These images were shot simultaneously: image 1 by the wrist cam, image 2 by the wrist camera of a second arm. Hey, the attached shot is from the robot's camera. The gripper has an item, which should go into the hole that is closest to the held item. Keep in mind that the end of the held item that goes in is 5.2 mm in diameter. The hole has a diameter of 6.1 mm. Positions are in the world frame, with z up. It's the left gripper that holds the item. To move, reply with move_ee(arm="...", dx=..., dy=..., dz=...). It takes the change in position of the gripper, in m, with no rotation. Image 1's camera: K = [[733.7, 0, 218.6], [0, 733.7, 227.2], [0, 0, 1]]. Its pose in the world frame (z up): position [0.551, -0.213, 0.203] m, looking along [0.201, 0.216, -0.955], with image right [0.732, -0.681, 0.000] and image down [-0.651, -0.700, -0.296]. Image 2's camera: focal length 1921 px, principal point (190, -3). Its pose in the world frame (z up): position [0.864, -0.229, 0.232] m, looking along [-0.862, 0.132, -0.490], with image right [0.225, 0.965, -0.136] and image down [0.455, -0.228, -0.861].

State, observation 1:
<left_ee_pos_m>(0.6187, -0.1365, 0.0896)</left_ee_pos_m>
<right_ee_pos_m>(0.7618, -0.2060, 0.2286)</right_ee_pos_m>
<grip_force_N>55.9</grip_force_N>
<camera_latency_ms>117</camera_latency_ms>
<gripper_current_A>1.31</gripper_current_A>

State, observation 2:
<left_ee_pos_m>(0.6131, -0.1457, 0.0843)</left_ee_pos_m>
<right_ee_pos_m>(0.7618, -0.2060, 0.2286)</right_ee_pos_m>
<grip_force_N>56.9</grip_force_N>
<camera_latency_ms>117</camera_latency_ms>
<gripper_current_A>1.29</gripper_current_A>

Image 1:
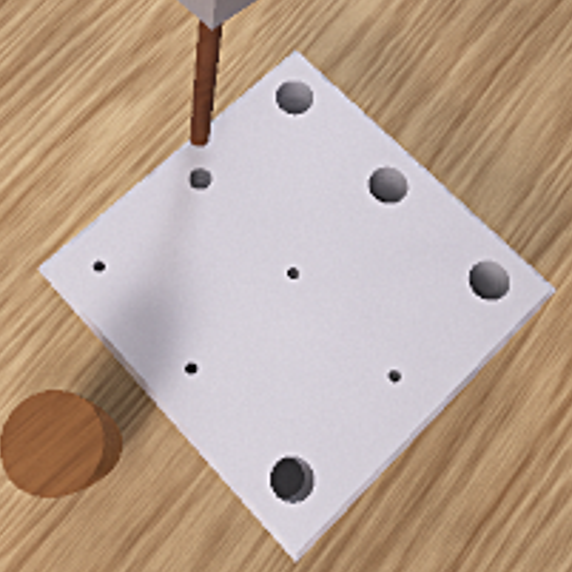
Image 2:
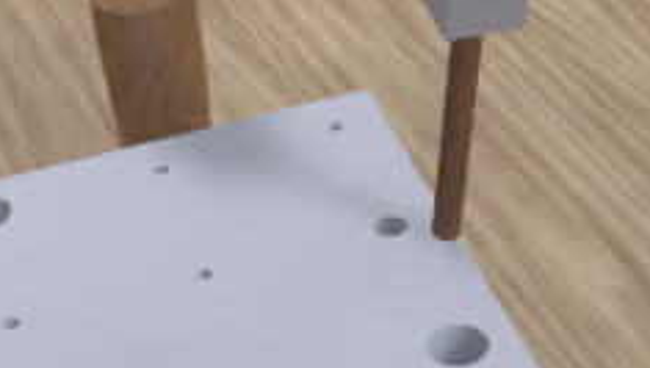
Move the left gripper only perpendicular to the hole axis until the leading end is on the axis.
move_ee(arm="left", dx=-0.0071, dy=-0.0081, dz=0.0000)
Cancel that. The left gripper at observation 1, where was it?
(0.6187, -0.1365, 0.0896)
